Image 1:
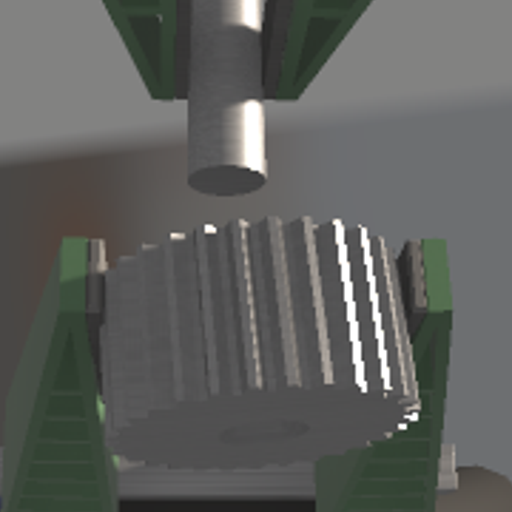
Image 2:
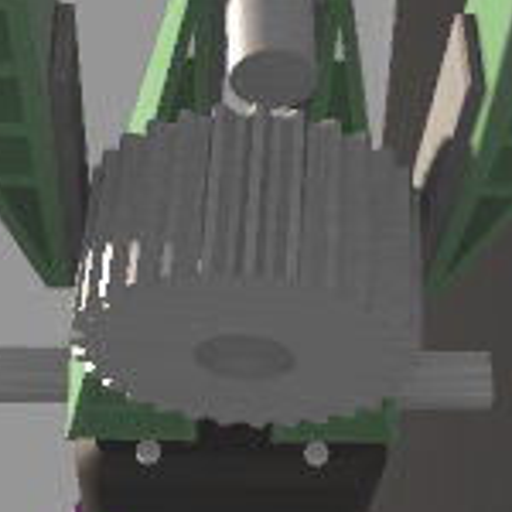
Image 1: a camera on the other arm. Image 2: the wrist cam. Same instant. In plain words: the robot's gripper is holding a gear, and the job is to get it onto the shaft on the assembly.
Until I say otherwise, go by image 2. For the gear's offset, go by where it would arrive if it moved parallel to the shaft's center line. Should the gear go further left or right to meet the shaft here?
right
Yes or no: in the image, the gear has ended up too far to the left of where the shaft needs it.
Yes
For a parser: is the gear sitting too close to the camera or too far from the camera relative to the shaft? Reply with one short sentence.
It is too far from the camera.
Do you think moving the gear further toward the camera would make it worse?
No
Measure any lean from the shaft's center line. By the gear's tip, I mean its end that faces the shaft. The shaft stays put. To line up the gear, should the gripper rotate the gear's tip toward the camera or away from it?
Rotate the tip 4.4° away from the camera.
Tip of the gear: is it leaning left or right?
Right.
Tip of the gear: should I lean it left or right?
Left.
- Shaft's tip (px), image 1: (226, 181)
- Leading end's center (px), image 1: (247, 282)
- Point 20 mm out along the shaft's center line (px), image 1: (228, 316)
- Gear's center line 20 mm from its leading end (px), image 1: (262, 426)
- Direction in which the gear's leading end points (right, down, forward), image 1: [-0.07, -0.87, 0.48]
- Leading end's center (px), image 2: (255, 202)
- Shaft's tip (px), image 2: (273, 79)
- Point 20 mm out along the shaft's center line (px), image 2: (278, 206)
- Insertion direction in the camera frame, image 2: [0.01, -0.85, 0.52]
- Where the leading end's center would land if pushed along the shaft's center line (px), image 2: (252, 99)
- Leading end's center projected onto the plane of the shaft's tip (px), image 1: (245, 170)
